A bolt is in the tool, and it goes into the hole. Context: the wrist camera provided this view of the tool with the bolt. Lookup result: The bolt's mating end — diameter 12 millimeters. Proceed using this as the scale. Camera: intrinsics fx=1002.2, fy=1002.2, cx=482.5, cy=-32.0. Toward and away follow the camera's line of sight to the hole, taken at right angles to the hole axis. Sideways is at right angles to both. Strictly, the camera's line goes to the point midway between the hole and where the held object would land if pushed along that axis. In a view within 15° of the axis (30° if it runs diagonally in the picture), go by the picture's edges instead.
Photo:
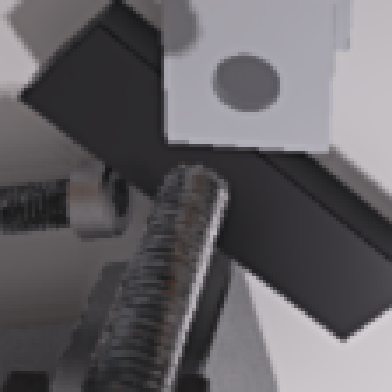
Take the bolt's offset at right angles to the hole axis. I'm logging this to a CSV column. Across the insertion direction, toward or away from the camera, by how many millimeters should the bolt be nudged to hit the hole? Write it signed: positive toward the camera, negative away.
12
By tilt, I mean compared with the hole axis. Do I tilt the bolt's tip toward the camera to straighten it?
No.
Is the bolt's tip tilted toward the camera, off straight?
Yes.
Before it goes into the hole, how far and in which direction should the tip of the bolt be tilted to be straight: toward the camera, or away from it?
3° away from the camera
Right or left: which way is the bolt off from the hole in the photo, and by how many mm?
Left, 2 mm
